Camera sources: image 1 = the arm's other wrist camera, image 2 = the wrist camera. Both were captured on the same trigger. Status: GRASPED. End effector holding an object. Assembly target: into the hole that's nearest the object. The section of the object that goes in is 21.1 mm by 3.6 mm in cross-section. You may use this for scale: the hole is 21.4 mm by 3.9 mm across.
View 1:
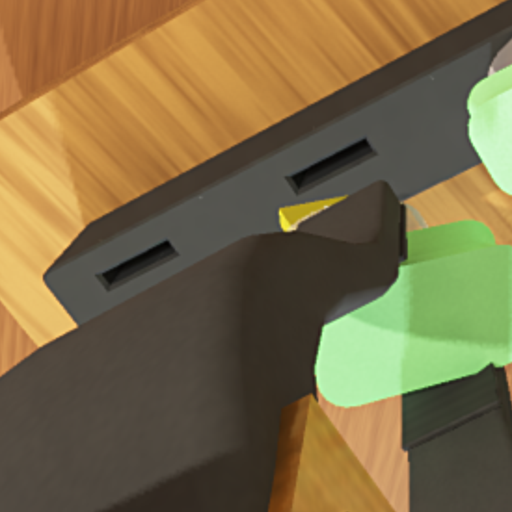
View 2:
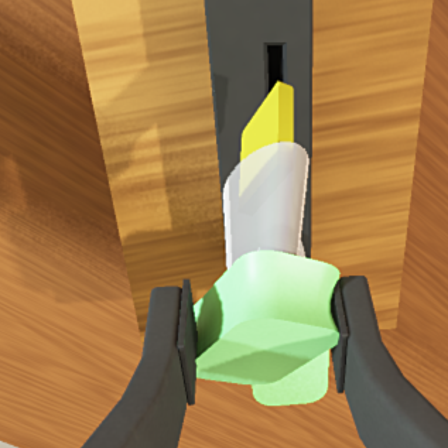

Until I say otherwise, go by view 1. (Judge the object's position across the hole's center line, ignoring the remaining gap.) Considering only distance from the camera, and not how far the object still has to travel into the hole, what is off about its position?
It is too far from the camera

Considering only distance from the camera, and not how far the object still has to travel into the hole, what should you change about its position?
Move it closer to the camera

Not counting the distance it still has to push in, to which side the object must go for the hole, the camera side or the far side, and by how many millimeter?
To the camera side, 2.4 mm.

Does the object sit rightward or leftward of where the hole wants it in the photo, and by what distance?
Rightward, 2.0 mm

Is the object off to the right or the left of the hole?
It's off to the right.

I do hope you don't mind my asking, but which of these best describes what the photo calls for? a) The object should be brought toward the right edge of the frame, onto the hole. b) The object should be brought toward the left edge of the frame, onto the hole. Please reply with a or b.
b

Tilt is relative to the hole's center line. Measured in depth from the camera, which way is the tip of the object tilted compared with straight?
Away from the camera

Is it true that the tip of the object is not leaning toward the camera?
Yes

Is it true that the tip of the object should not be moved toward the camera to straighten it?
No

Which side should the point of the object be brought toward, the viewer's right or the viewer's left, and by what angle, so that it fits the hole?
The viewer's right, 19°

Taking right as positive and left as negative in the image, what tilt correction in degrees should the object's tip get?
19°

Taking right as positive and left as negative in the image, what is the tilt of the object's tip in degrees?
-19°

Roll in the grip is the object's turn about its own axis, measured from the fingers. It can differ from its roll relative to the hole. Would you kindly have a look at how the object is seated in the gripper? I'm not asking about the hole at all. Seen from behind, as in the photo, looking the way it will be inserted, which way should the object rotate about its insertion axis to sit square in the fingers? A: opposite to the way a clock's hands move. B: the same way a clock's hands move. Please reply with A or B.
A

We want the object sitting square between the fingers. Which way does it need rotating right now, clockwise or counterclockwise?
It needs rotating counterclockwise, by 26°.

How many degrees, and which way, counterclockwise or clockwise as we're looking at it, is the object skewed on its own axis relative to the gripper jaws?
26 degrees clockwise

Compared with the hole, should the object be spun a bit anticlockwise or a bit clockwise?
anticlockwise
